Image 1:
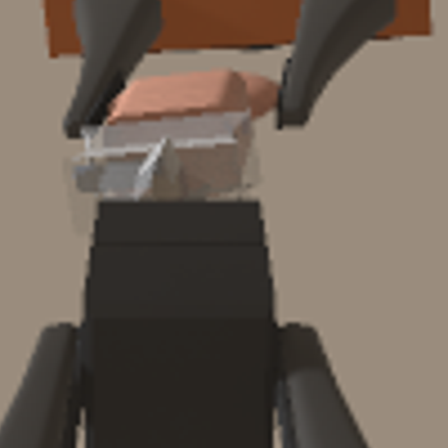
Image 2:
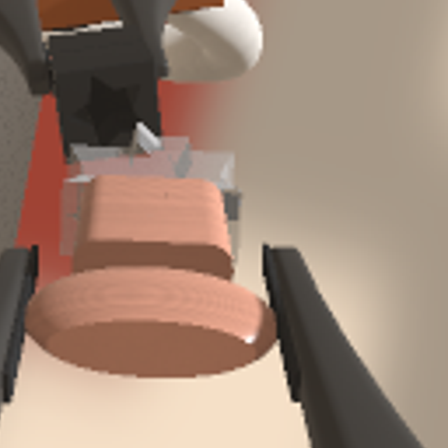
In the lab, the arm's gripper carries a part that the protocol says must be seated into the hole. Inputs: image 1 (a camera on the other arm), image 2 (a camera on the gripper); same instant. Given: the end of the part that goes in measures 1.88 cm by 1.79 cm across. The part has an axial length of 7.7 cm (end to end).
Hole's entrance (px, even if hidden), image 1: (179, 270)
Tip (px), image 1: (143, 223)
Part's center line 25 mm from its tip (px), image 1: (164, 172)
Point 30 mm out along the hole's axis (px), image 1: (179, 198)
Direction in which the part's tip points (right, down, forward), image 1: [-0.14, 0.22, -0.97]
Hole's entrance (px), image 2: (109, 112)
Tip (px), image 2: (150, 154)
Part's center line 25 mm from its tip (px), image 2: (150, 202)
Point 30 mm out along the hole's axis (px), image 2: (124, 157)
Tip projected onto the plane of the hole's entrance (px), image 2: (136, 117)
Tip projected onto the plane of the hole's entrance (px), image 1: (138, 284)

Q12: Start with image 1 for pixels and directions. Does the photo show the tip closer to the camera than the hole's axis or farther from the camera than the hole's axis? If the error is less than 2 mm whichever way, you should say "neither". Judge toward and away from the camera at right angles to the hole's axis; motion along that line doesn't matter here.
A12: Farther

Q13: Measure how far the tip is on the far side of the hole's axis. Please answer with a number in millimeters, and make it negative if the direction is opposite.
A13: 2.5

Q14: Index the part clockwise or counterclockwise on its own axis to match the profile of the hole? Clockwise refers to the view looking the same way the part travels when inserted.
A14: Counterclockwise

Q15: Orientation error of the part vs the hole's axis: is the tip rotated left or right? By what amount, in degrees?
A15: 7.8° left

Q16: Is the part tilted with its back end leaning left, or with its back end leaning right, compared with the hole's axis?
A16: Right

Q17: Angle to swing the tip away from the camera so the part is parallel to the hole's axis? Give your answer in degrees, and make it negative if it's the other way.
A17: -0.4

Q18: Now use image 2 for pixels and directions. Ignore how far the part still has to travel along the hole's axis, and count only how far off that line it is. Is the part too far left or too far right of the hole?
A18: right

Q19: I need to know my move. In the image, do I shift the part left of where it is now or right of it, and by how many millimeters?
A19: Left of it, 5.5 mm

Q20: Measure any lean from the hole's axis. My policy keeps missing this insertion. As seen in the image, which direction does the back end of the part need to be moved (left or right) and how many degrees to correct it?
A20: Right, 7.6 degrees
